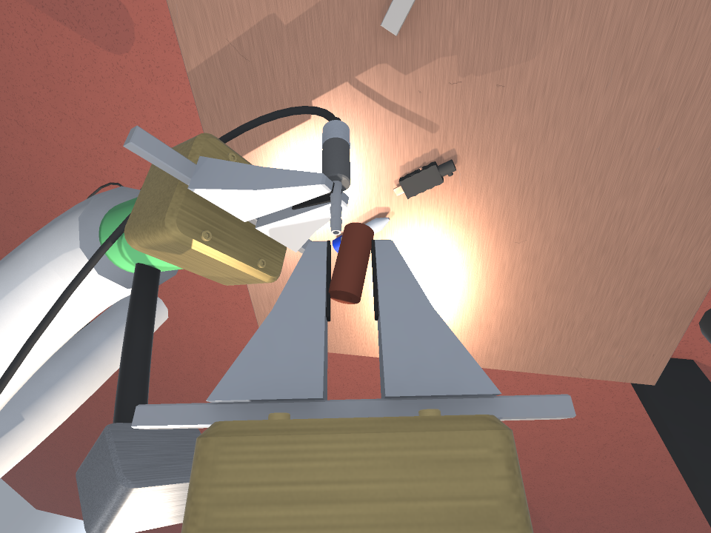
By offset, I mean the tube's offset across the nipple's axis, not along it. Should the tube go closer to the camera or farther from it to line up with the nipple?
Farther
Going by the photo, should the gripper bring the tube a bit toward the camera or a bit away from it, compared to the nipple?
A bit away from the camera, 11.1 mm.
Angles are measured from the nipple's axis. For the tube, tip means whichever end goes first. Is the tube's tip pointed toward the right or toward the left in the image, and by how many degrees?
Toward the right, 12.6°
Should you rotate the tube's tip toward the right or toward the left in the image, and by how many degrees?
Toward the left, 12.6°
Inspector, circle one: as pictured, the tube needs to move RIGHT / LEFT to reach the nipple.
Left
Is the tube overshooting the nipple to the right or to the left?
right
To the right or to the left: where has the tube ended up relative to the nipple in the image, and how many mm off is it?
To the right, 8.8 mm
